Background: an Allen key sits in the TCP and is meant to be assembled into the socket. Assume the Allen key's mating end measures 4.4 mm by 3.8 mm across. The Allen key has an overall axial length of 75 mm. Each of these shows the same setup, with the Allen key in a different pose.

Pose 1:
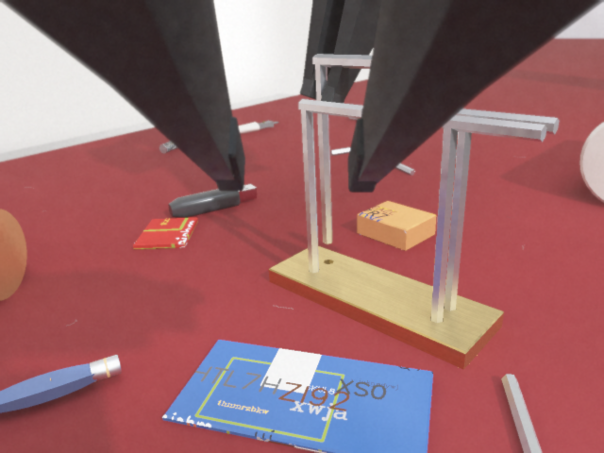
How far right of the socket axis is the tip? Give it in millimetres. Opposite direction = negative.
0.0

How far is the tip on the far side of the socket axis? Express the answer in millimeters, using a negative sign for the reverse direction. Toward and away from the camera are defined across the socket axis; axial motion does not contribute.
0.0

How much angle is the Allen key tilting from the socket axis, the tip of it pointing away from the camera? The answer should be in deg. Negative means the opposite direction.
0

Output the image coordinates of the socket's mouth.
(328, 261)

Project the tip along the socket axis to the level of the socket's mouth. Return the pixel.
(328, 261)

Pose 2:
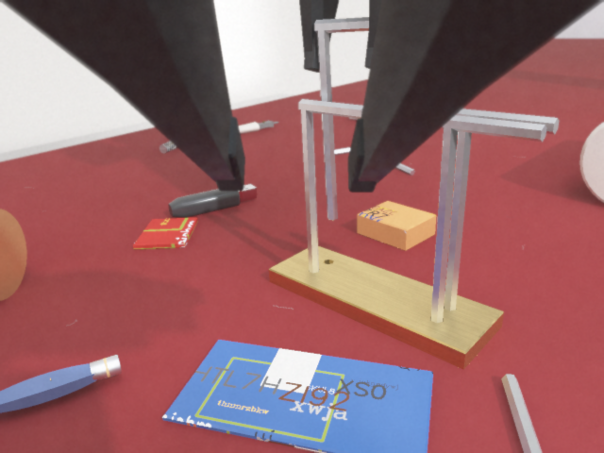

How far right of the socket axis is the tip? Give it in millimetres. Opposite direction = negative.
2.3

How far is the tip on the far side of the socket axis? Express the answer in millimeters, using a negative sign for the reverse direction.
-1.6

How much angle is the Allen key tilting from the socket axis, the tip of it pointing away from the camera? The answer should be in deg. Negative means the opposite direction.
2

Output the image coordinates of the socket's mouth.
(328, 261)

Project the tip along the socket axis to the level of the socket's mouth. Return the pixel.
(333, 263)

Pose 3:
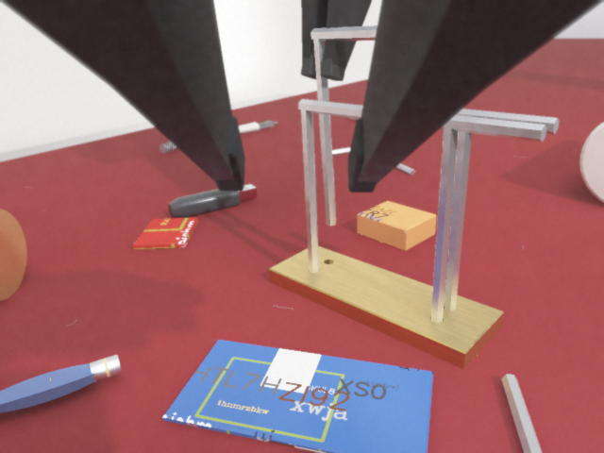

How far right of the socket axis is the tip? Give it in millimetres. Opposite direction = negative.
1.7

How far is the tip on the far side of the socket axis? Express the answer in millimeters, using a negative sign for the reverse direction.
-1.0

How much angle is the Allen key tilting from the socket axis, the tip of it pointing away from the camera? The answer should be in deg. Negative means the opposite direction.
1

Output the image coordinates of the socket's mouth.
(328, 261)

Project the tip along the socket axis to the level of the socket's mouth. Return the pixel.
(332, 262)

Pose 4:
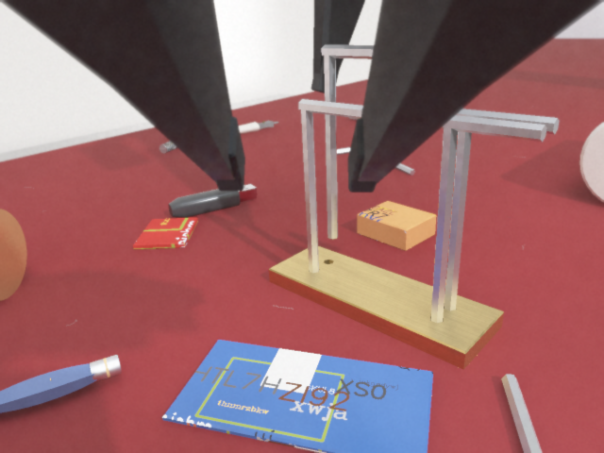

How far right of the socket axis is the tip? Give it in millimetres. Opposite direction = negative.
2.1

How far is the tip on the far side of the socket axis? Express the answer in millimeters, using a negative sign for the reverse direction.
-1.9

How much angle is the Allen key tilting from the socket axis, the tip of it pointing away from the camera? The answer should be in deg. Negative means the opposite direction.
0

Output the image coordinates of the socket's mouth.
(328, 261)

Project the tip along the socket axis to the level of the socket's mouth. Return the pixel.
(333, 263)

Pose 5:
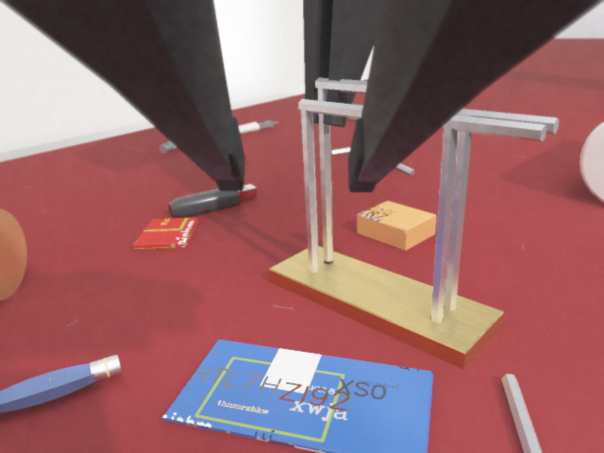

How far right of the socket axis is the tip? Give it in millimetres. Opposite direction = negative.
0.1

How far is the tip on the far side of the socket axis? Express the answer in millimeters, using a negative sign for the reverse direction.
0.1

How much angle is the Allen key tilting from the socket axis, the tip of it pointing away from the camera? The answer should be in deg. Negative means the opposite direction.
0

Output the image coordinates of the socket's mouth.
(328, 261)

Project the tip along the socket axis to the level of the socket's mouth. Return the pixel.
(328, 261)

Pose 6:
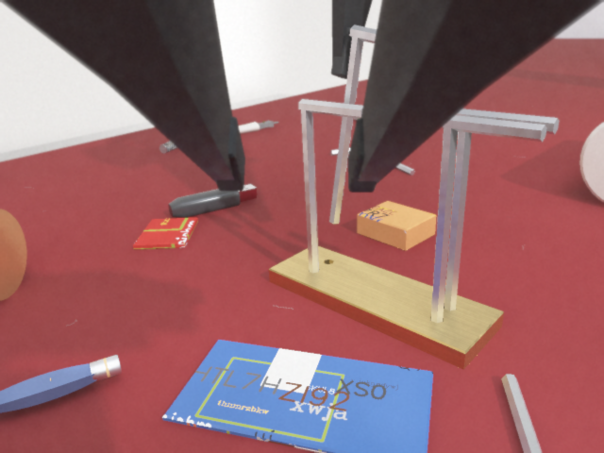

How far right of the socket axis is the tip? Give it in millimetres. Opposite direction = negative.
2.9

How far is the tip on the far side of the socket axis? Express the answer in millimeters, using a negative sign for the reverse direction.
-2.2

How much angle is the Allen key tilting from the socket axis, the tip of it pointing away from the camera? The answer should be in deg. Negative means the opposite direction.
6

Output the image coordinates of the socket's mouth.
(328, 261)

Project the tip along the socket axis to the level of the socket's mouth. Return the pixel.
(335, 264)

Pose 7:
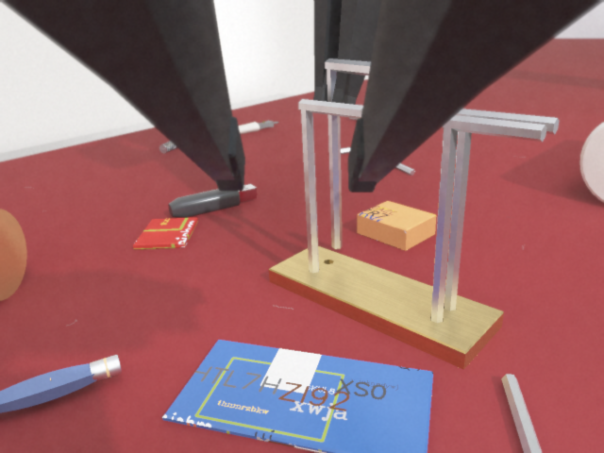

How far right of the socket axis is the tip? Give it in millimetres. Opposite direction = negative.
3.8

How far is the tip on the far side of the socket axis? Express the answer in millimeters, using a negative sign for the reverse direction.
-1.5

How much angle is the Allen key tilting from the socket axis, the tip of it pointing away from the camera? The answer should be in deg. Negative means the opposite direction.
0

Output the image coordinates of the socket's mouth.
(328, 261)

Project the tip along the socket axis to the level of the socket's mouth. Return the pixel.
(337, 263)

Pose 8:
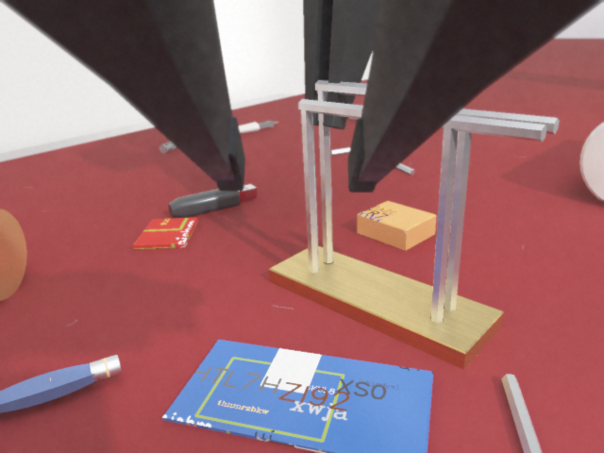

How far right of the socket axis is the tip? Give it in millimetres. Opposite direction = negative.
0.0

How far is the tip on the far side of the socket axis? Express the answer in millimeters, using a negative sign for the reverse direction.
0.0

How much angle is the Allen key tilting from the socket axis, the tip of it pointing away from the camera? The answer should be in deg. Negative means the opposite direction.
0

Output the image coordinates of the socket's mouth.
(328, 261)

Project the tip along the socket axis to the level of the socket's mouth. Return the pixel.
(328, 261)
